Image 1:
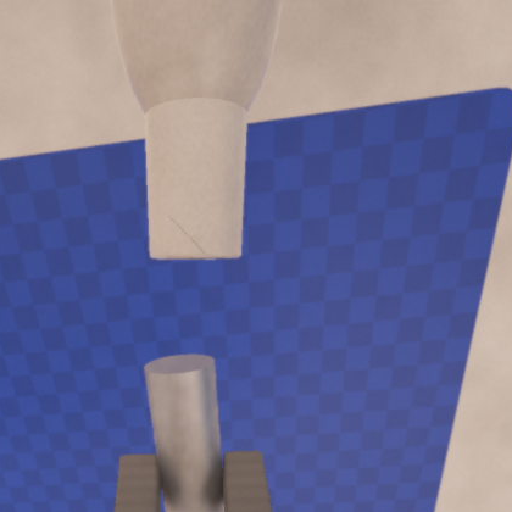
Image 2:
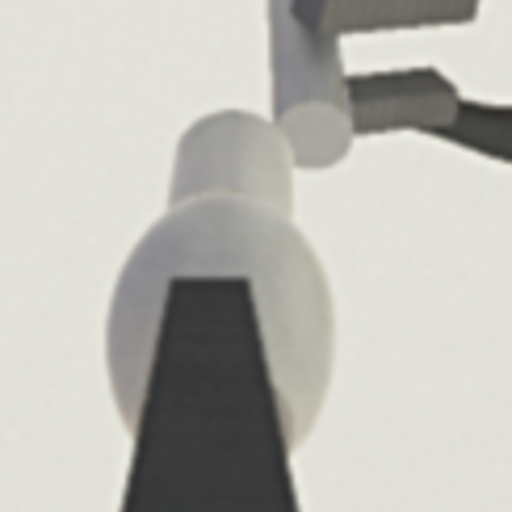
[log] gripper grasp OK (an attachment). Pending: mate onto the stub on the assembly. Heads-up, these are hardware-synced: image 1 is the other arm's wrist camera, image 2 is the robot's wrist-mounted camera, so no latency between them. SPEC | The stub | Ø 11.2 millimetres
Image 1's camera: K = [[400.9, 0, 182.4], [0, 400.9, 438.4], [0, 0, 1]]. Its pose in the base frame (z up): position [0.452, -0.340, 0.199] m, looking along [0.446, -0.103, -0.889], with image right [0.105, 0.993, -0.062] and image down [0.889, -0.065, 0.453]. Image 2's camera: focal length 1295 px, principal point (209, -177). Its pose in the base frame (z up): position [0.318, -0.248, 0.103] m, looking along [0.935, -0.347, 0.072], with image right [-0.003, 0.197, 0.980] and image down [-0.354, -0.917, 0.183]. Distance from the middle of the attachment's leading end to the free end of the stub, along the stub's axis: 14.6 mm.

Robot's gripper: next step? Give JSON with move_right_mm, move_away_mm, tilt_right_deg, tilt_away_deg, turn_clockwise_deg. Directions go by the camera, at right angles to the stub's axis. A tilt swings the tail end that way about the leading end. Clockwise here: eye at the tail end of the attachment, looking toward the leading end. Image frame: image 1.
{"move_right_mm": -4.3, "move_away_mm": -11.6, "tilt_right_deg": -5, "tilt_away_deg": -3, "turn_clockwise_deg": 0}
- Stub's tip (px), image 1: (179, 363)
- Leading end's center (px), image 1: (195, 257)
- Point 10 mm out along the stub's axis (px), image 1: (171, 296)
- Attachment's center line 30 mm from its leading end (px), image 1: (196, 21)
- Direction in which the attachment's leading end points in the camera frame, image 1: [0.01, 0.92, 0.38]
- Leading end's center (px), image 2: (233, 163)
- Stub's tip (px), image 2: (313, 136)
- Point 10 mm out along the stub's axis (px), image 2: (317, 180)
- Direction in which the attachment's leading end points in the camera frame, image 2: [0.05, -0.25, 0.97]
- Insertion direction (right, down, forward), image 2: [0.02, -0.35, 0.94]
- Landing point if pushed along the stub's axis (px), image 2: (234, 99)
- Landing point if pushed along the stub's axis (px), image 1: (202, 344)
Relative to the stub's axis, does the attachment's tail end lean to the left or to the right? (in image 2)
Left
